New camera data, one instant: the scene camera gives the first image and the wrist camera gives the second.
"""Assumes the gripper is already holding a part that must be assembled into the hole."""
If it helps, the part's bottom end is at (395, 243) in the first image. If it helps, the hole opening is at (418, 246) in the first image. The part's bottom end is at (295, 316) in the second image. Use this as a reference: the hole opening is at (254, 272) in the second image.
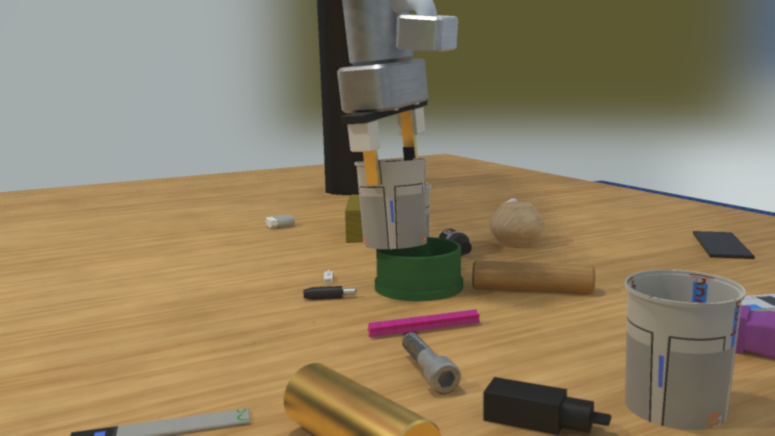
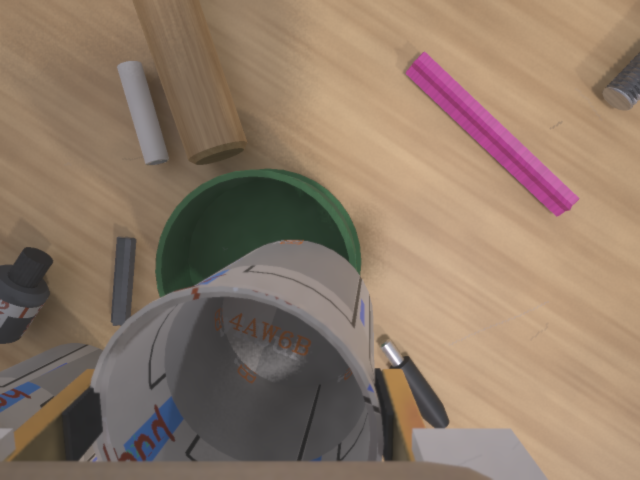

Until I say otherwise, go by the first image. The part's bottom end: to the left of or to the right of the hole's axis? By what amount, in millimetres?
left, 19 mm
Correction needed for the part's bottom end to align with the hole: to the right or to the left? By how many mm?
right, 19 mm
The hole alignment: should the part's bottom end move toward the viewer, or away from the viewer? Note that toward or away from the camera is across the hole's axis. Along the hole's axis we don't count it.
away
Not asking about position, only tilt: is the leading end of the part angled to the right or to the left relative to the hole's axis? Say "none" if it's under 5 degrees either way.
none
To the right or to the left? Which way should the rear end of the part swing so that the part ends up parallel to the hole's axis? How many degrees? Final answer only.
right, 2 degrees
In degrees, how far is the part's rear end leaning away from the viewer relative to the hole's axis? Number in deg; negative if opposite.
5
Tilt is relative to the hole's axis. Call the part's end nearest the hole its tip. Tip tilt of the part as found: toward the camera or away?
As found, the tip is tilted 5° toward the camera.
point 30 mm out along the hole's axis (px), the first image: (418, 210)
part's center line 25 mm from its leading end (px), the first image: (393, 212)
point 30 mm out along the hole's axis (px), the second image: (231, 290)
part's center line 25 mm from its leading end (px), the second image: (278, 346)
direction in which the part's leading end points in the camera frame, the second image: [0.13, -0.18, 0.98]
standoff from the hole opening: 4 mm
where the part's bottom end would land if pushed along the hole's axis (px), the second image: (296, 313)
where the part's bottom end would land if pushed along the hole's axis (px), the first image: (395, 248)
